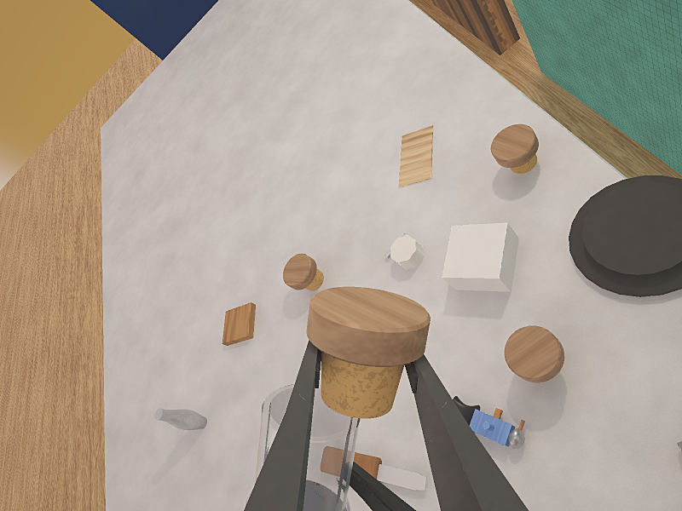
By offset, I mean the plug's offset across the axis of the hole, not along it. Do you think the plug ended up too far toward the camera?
No

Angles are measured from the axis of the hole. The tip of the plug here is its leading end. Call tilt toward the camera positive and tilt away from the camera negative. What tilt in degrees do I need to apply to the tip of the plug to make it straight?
-2.3°

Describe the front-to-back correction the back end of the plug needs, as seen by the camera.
Leaning toward the camera

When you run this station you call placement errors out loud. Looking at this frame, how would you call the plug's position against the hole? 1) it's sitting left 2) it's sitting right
2
